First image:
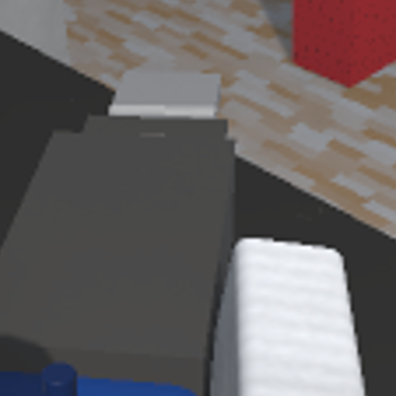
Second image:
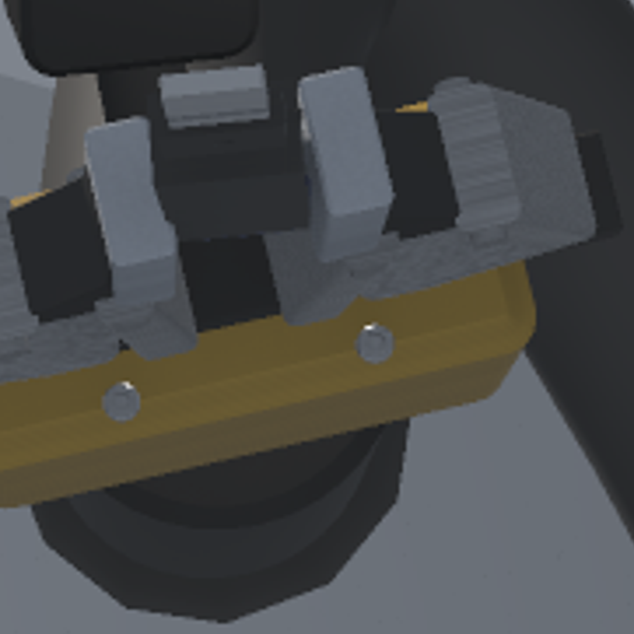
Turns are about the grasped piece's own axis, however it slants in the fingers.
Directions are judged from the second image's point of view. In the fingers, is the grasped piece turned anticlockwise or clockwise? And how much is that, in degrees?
8.5° clockwise

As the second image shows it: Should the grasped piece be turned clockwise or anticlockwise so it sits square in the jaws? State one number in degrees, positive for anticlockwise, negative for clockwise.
+8.5

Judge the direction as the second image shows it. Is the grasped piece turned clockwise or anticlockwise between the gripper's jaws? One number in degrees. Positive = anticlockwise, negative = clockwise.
-8.5

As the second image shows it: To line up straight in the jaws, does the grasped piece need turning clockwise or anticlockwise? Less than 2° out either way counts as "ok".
anticlockwise
